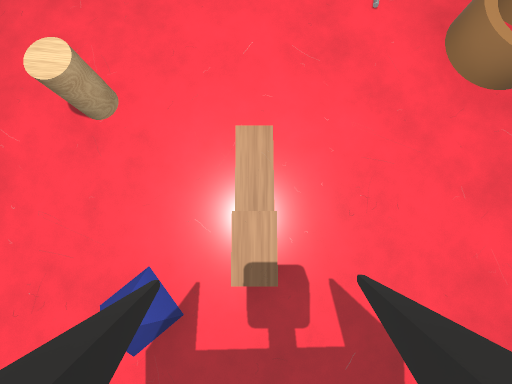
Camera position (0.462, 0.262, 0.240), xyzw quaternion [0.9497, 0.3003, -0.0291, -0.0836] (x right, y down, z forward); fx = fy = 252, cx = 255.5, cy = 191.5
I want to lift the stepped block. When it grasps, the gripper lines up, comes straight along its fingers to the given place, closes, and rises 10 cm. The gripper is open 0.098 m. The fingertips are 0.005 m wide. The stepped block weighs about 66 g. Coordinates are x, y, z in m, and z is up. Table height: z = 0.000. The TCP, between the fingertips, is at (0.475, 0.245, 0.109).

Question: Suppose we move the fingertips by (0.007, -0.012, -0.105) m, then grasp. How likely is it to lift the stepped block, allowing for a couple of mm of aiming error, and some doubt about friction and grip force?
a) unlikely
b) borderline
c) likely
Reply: b

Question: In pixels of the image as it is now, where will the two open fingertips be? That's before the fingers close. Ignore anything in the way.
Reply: (202, 278) and (311, 275)

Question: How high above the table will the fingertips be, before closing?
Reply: 0.004 m
